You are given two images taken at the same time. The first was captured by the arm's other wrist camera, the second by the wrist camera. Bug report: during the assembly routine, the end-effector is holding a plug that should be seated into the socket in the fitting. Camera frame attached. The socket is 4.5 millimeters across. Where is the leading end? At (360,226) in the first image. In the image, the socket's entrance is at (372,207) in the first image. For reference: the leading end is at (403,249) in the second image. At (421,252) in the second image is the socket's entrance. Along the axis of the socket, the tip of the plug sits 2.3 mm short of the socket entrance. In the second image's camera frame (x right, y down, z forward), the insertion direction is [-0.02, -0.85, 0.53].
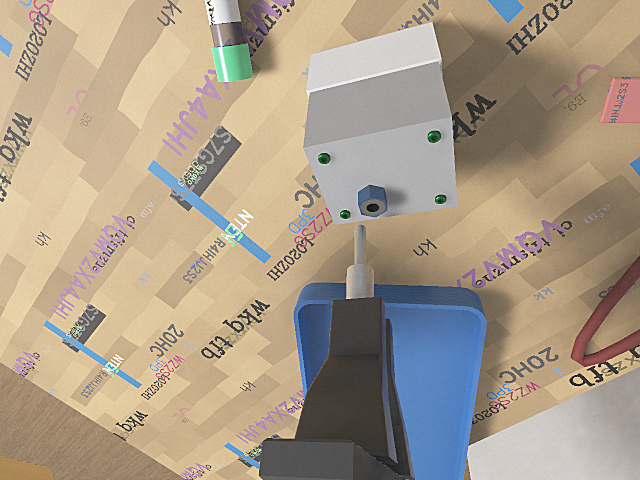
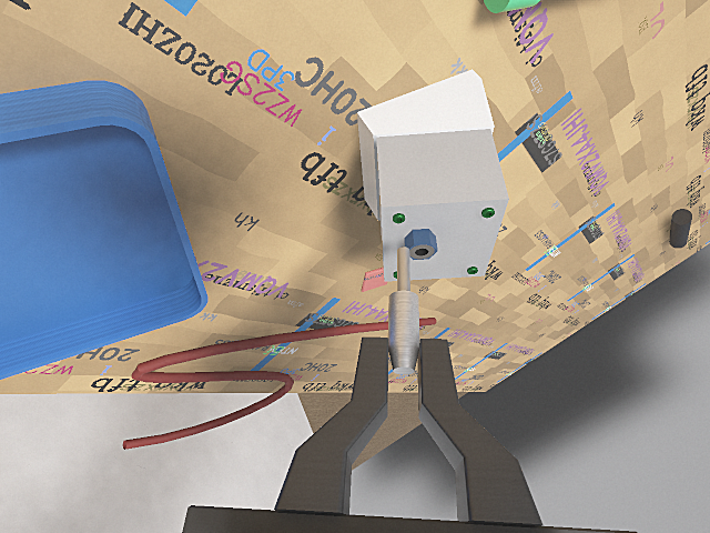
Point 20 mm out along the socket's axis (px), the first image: (374,254)
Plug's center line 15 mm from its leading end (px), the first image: (360,262)
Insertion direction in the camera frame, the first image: [0.05, -0.79, 0.62]
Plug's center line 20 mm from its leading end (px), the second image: (403,304)
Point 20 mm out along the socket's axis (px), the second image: (428,305)
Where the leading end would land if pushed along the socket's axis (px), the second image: (403,243)
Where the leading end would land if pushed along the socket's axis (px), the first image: (360,221)

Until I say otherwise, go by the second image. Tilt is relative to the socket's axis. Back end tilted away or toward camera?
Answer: toward

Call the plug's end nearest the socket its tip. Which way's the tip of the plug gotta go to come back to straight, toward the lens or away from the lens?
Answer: Toward

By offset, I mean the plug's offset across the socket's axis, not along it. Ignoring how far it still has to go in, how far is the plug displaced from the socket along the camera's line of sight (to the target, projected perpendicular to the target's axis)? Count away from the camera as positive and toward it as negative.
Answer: -6 mm

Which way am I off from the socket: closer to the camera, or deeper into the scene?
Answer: Closer to the camera.

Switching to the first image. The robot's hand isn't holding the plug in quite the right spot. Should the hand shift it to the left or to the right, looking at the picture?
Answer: It should shift it to the right.
